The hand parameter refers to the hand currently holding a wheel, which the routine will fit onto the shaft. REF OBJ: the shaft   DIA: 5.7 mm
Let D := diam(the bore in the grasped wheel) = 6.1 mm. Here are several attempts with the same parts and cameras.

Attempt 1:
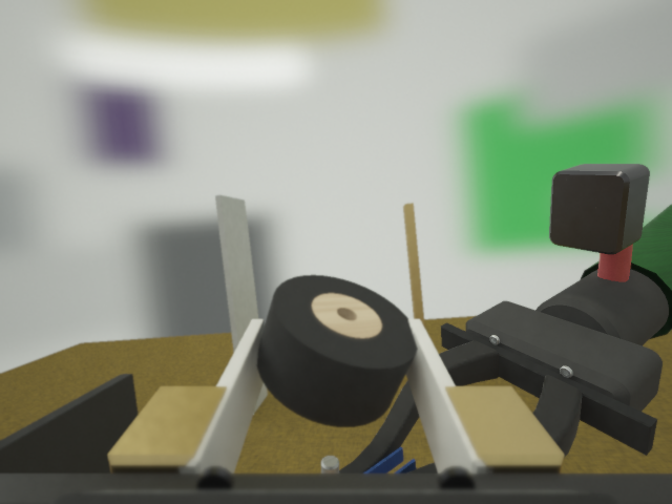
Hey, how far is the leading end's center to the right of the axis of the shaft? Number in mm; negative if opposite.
-1.1
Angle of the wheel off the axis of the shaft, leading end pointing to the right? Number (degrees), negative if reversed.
-17
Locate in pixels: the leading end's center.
(325, 368)
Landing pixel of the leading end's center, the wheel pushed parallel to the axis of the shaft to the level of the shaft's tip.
(326, 456)

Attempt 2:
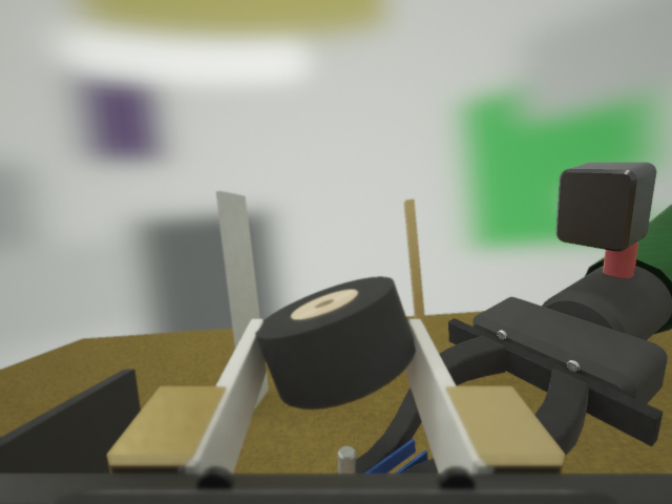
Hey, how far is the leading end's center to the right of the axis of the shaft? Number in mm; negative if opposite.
-0.1
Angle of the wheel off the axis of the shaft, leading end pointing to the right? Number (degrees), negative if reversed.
20
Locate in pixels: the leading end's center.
(347, 366)
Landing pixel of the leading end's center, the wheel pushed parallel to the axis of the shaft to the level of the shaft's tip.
(346, 458)

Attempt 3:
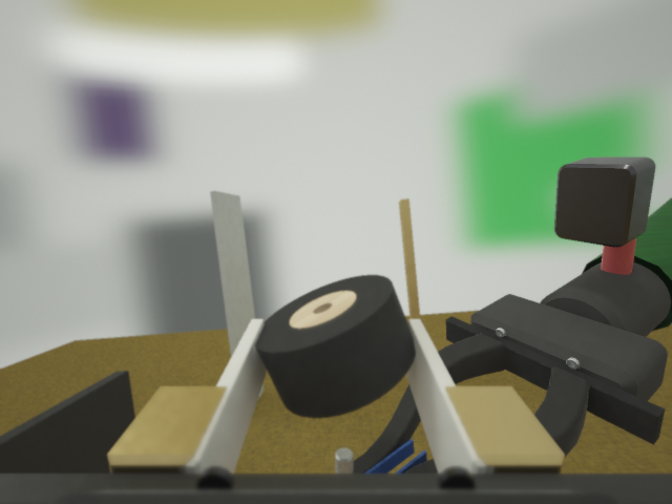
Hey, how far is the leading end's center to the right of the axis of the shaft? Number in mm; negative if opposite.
1.0
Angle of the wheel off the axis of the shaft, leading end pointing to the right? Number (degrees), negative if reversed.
22
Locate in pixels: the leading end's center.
(348, 367)
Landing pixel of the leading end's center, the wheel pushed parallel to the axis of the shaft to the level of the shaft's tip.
(347, 451)

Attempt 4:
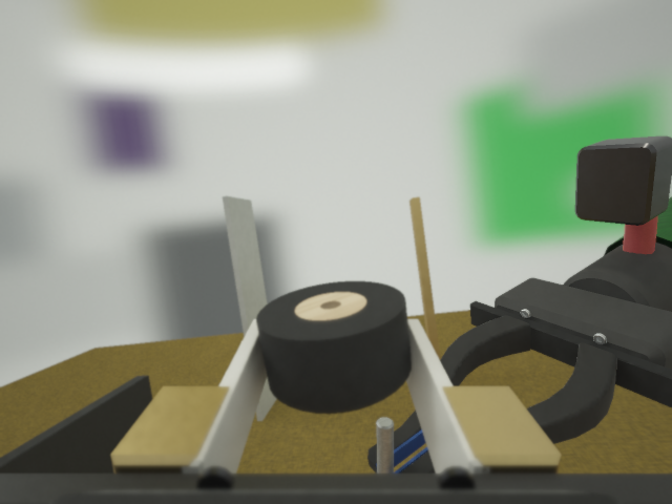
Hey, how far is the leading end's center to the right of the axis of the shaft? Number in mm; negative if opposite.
-13.7
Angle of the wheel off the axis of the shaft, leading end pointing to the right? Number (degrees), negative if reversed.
5
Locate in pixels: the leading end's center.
(339, 368)
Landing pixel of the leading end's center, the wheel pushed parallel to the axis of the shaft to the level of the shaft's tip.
(342, 440)

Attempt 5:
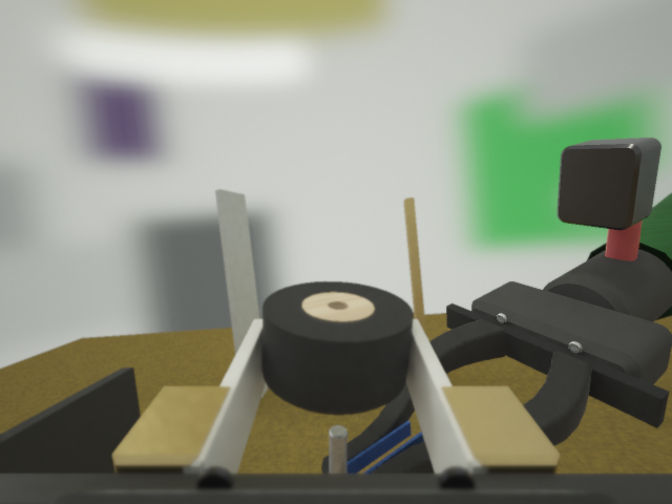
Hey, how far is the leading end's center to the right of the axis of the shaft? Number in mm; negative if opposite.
-1.1
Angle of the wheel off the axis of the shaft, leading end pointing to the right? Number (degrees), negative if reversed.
-3
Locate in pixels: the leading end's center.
(334, 368)
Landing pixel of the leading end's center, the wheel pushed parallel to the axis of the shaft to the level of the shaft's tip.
(334, 428)

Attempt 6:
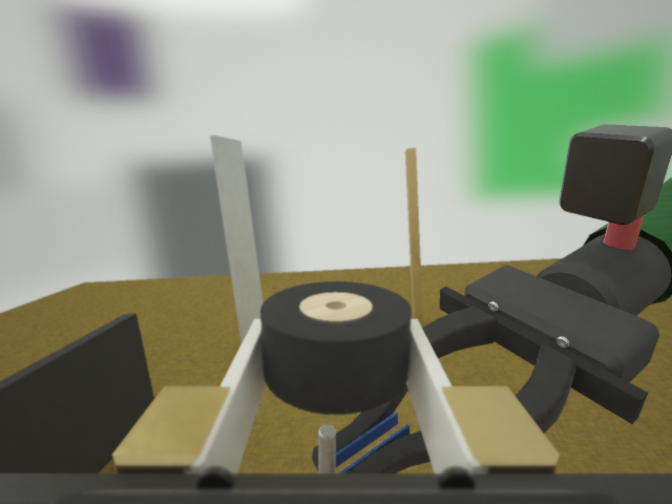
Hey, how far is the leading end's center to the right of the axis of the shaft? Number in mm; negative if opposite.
2.3
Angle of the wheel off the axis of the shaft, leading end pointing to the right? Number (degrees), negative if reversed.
1
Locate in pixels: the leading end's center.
(335, 368)
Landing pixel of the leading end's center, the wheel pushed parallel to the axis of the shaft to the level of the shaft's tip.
(334, 430)

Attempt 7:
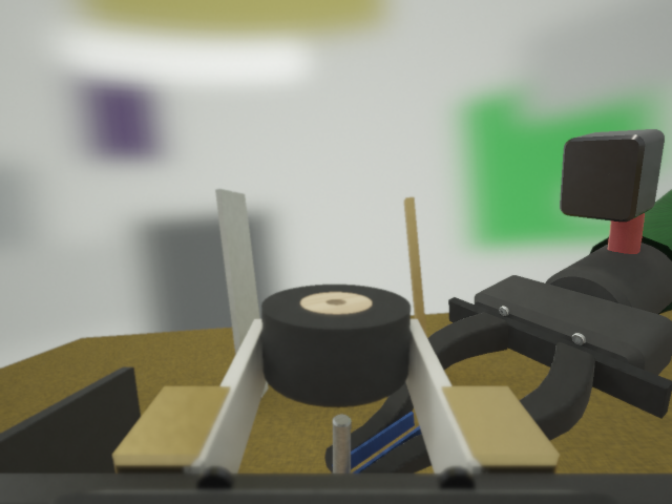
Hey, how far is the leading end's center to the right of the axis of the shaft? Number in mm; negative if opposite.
-1.8
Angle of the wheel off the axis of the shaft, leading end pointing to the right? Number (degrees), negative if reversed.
0
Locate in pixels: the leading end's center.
(335, 367)
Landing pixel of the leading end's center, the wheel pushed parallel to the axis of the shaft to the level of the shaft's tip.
(335, 419)

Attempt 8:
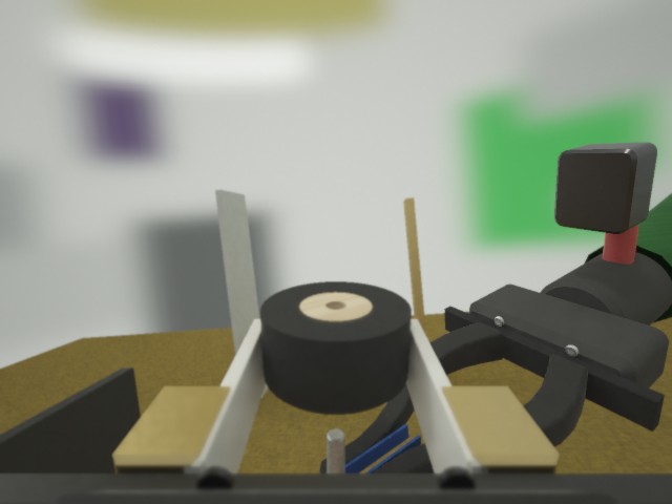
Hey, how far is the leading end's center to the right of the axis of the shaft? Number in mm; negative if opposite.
0.0
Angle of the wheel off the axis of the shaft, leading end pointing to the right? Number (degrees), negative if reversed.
0
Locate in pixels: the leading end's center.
(335, 368)
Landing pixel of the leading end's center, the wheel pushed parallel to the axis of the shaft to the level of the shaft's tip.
(335, 434)
